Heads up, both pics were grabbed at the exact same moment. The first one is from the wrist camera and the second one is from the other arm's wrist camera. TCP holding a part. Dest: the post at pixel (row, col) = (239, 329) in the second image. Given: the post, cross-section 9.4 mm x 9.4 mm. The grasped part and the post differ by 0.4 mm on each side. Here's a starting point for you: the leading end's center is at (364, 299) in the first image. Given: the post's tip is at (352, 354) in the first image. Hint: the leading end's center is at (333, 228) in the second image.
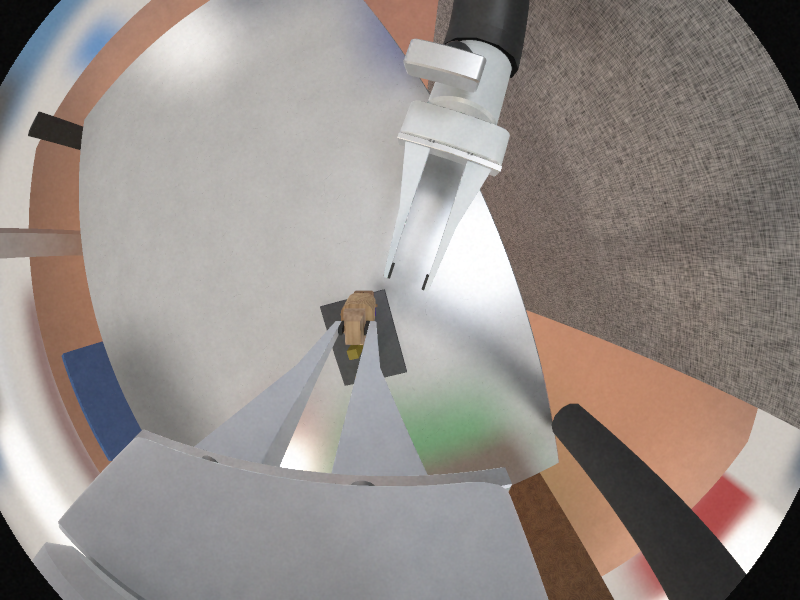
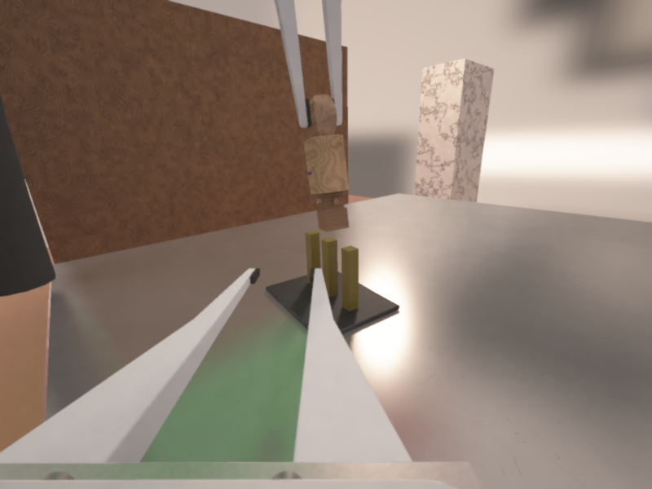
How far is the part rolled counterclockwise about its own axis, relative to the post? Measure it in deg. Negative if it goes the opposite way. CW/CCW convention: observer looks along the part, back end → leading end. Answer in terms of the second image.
-15
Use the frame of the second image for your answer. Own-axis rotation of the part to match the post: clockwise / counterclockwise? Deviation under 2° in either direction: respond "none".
counterclockwise
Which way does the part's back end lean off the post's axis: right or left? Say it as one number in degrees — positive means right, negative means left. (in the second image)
-5
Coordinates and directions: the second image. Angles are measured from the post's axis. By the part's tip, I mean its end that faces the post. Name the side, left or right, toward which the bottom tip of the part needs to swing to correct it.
left
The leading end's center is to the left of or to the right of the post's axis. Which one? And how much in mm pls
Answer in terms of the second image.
3.4 mm right
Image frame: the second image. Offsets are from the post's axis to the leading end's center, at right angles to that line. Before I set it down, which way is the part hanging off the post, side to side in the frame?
Right
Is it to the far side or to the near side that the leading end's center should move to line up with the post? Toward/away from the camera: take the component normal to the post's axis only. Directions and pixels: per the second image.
far side
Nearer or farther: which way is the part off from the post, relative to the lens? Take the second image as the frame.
Nearer
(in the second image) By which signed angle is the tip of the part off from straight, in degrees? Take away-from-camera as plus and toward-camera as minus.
-6°
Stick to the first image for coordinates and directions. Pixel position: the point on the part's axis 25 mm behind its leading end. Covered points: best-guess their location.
(361, 308)
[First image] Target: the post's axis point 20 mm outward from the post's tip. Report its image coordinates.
(348, 361)
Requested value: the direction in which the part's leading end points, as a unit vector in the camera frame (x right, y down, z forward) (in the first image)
[-0.02, -0.25, 0.97]
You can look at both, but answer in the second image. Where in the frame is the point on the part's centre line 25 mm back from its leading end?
(328, 187)
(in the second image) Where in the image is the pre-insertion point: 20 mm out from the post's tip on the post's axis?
(328, 216)
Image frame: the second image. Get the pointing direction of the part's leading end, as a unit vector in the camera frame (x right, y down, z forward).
[0.12, 0.97, 0.21]
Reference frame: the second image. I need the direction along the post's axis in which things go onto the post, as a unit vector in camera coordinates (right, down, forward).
[0.03, 0.95, 0.32]
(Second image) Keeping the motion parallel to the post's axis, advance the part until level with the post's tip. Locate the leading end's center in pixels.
(334, 266)
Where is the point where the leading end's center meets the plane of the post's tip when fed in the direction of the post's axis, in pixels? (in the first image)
(368, 296)
